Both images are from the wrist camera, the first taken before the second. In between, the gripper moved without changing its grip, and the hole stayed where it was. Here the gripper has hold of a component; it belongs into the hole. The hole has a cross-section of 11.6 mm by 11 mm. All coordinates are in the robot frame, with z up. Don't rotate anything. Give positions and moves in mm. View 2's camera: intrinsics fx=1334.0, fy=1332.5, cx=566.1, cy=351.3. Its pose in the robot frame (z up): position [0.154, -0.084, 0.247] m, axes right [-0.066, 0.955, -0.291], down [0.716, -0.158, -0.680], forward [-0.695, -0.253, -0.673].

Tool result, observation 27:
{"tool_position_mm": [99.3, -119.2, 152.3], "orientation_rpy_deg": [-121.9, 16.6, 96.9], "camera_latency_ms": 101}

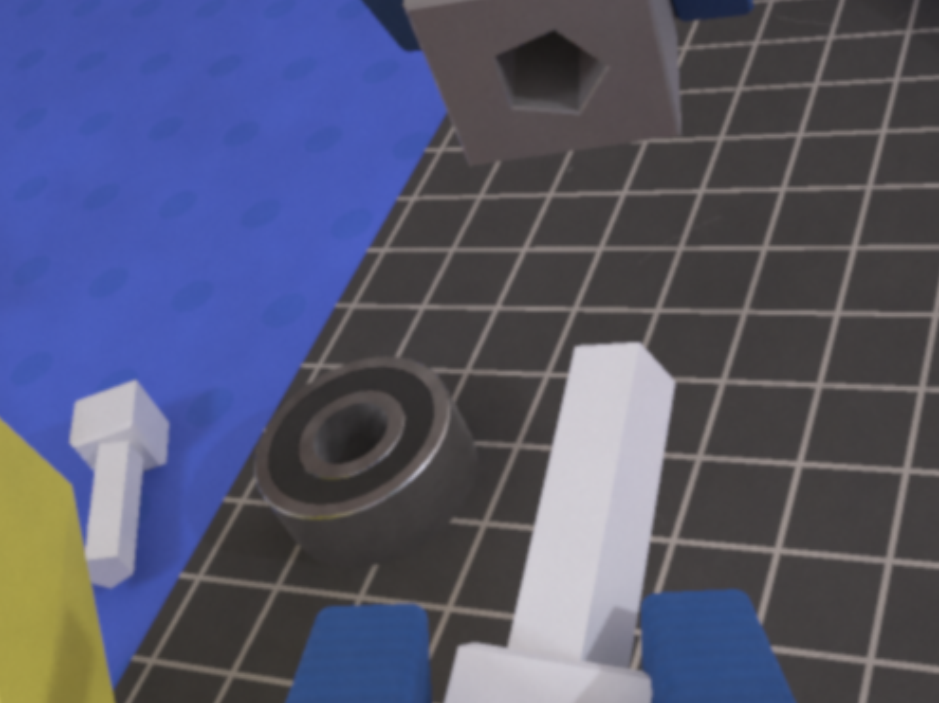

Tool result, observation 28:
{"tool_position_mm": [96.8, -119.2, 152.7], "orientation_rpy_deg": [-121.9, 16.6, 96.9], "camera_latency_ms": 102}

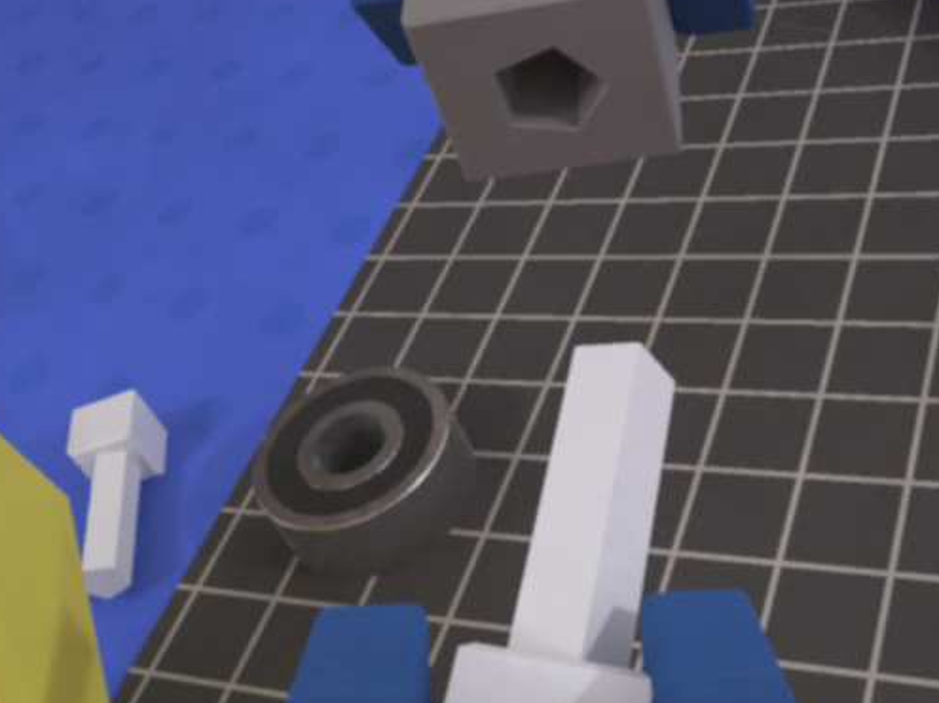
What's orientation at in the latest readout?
[-121.9, 16.6, 96.9]

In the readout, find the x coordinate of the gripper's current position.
96.8 mm

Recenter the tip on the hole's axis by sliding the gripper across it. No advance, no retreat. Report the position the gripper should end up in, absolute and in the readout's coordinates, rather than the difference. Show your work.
Now at [96.8, -119.2, 152.7]
Move by [2.2, -3.7, 13.4]
x: 96.8 + 2.2 = 99.0
y: -119.2 - 3.7 = -122.9
z: 152.7 + 13.4 = 166.1
Answer: [99.0, -122.9, 166.1]

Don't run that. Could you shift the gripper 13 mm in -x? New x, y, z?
[83.8, -119.2, 152.7]

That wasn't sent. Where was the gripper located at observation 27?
[99.3, -119.2, 152.3]
